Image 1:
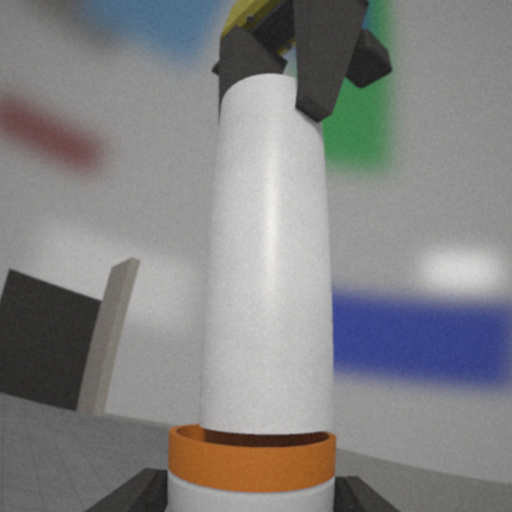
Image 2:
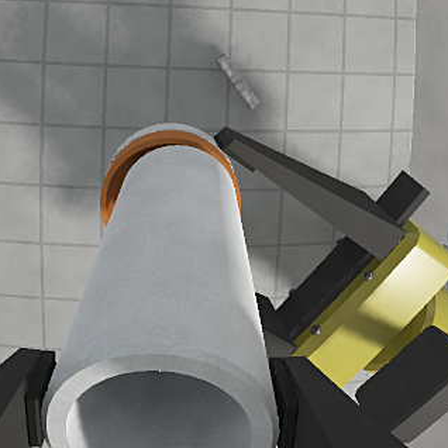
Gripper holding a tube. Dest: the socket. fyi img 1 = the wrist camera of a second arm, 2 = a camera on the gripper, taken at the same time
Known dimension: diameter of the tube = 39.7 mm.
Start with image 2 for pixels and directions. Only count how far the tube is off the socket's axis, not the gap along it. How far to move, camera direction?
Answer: 3 mm away from the camera.

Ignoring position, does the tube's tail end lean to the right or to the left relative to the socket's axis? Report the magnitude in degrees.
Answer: Left, 2.2°

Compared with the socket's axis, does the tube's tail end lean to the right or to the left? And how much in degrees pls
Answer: Left, 2.2°

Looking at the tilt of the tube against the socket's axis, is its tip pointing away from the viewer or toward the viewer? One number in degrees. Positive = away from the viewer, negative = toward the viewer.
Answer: 0.2

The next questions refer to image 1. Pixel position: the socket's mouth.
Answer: x=252, y=433

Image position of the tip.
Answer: x=266, y=426

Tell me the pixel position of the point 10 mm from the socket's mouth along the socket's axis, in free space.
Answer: x=253, y=401

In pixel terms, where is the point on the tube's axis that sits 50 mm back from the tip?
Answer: x=268, y=266

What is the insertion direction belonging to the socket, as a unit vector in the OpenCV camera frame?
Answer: [-0.03, 0.96, -0.28]

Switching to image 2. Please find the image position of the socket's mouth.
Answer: x=170, y=205

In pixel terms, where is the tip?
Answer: x=178, y=200

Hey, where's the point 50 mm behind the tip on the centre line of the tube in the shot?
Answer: x=172, y=264

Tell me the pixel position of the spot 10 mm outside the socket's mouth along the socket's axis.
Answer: x=170, y=216

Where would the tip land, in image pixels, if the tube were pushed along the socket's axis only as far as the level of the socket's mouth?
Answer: x=178, y=197

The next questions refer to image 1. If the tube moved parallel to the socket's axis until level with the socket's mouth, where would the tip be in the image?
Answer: x=266, y=434
